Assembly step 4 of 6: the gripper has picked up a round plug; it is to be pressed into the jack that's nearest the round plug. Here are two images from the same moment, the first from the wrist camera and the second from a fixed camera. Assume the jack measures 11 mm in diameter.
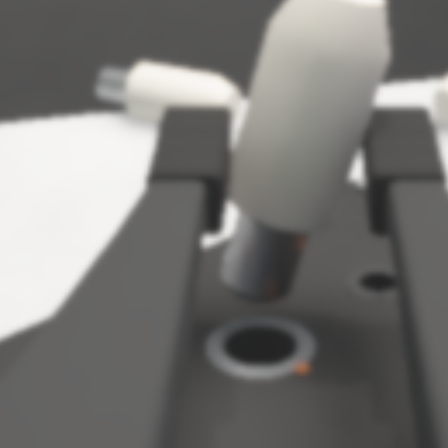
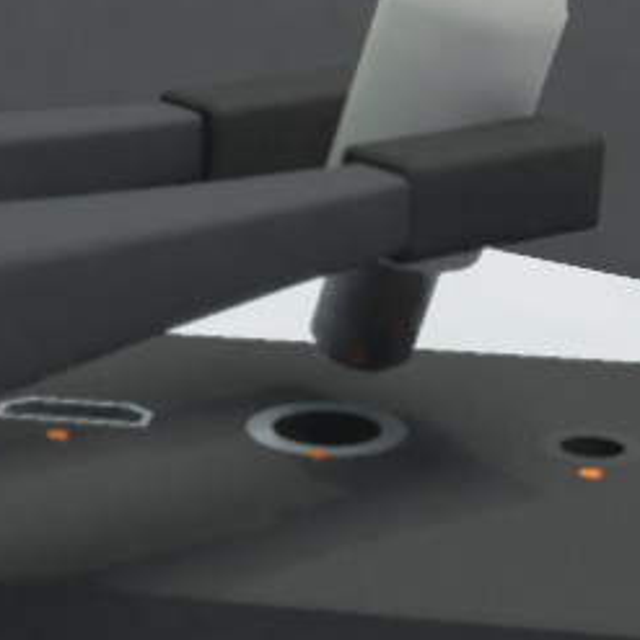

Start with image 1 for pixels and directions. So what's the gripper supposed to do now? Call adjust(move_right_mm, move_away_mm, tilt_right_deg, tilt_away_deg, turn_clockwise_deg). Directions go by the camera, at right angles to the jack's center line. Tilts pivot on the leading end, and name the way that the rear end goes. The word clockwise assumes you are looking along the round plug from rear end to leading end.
adjust(0.9, -4.3, -16, -4, 0)
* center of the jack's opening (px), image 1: (260, 346)
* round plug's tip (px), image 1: (252, 290)
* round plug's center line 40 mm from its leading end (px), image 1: (332, 31)
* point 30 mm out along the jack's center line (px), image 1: (257, 158)
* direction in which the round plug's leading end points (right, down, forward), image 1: [-0.28, 0.91, 0.29]
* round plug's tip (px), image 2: (356, 352)
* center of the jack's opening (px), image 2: (326, 428)
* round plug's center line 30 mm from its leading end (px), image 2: (448, 80)
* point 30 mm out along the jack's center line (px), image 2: (339, 133)
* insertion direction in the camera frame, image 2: [0.02, 0.93, 0.36]
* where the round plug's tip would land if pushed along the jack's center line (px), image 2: (353, 418)
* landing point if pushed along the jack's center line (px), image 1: (253, 330)

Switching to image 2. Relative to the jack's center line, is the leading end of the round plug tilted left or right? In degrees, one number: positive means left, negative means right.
14
